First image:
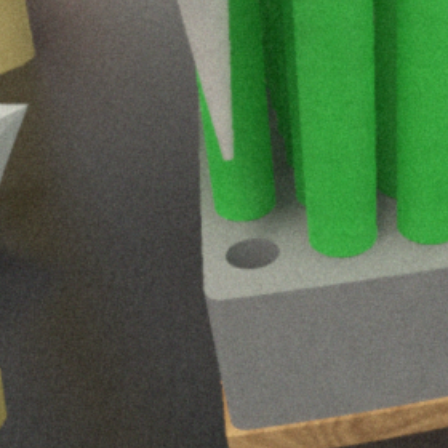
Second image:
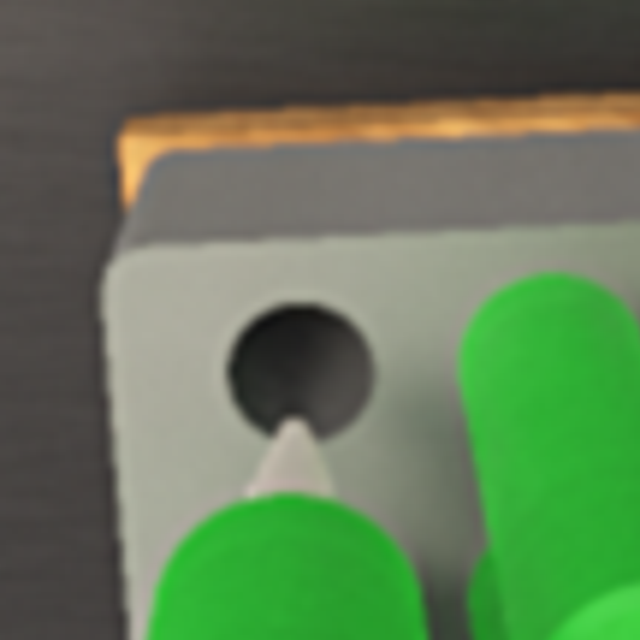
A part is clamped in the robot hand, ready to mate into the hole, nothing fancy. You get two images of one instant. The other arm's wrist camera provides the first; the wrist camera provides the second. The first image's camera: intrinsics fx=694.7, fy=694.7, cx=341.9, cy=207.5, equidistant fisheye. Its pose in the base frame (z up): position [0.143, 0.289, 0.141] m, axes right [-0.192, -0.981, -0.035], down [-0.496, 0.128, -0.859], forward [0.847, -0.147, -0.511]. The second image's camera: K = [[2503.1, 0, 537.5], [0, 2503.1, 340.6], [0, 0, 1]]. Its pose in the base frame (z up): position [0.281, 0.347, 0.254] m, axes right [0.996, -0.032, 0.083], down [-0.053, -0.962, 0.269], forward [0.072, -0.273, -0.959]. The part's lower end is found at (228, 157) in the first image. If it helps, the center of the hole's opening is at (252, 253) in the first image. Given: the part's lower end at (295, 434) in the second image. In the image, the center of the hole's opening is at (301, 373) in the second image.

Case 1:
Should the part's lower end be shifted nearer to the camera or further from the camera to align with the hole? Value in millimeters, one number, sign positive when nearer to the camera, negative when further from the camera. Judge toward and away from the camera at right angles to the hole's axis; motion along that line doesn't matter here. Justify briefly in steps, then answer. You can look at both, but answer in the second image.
The second image: tip at (295, 434), hole at (301, 373)
The first image: tip at (228, 157), hole at (252, 253)
Let g be the gap along the axis, d the offset away from the second image's camera, and s the offset to the right in the second image
s ≈ -0.3 mm
In the second image it looks 4.5 mm out along the axis: 0.28 g + 0.96 d = 4.5
In the first image it looks 20.6 mm out along the axis: 0.83 g - 0.04 d + 0.56 s = 20.6
Solving: g = 24.9 mm, d = -2.6 mm
Answer: -2.6
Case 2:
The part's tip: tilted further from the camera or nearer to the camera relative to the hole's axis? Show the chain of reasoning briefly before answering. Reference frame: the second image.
Tip at (295, 434)
30 mm back along its center line: (289, 562)
If it were straight, that would be at (290, 581)
The difference has a component of 18.9 px nearer to the camera
At about 15.04 px/mm, that's 18.9 / 15.04 = 1.3 mm
Its tail end leans asin(1.3 / 30) = 2° that way, so its tip points further from the camera
Answer: Further
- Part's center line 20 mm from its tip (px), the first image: (213, 68)
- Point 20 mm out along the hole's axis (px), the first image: (243, 176)
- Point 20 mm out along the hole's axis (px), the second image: (299, 447)
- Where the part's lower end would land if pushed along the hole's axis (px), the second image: (298, 343)
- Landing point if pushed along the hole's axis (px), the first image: (241, 255)
